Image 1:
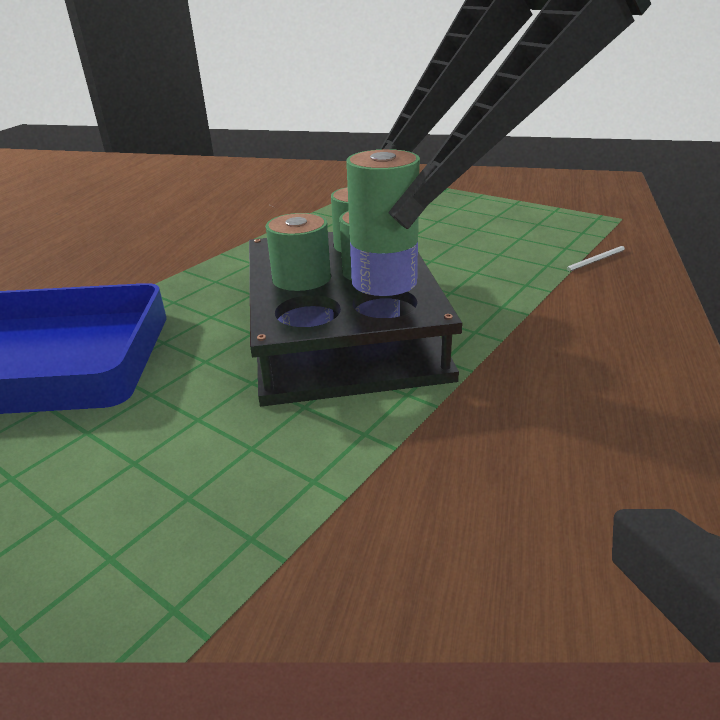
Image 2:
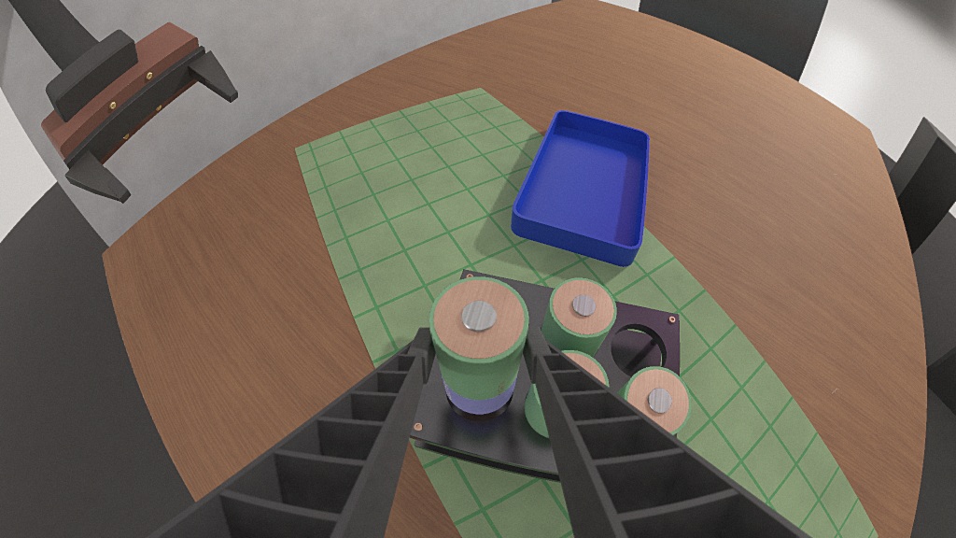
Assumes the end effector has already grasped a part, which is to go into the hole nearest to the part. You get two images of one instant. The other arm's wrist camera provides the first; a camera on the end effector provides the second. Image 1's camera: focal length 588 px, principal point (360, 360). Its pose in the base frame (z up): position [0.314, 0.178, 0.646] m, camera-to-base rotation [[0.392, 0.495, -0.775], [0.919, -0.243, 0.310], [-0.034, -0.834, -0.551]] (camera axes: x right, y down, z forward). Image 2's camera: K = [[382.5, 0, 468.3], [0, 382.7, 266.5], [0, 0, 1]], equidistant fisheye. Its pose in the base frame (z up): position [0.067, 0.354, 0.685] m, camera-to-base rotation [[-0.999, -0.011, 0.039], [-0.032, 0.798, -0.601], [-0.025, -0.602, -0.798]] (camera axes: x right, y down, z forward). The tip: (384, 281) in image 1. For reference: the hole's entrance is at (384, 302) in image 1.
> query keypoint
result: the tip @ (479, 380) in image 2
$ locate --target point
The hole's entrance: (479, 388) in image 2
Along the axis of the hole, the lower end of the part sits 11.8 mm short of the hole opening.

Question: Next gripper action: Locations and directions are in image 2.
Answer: It's lined up and straight, so slide it straight in.
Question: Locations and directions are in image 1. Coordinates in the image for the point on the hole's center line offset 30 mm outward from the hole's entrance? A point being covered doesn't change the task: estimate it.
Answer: (384, 247)
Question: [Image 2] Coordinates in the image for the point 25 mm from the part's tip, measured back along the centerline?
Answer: (479, 360)
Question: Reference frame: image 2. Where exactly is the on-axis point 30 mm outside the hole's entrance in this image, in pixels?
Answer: (479, 366)
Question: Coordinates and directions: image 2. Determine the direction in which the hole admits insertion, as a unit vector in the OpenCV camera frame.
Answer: [0.03, 0.60, 0.80]
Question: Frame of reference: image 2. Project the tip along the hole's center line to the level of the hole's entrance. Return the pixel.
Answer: (479, 388)
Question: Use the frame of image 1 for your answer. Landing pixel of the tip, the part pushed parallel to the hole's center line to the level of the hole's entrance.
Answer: (384, 302)
